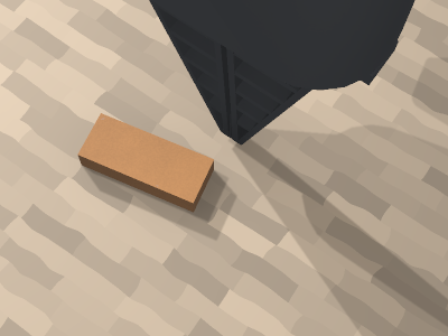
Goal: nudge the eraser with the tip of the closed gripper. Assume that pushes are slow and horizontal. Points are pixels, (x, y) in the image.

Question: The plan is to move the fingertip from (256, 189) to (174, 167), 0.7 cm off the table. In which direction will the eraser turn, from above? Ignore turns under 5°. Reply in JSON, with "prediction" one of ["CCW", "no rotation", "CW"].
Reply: {"prediction": "no rotation"}

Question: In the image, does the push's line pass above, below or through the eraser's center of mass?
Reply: Through it

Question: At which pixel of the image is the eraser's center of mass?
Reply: (146, 162)

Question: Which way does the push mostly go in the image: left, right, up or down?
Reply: left
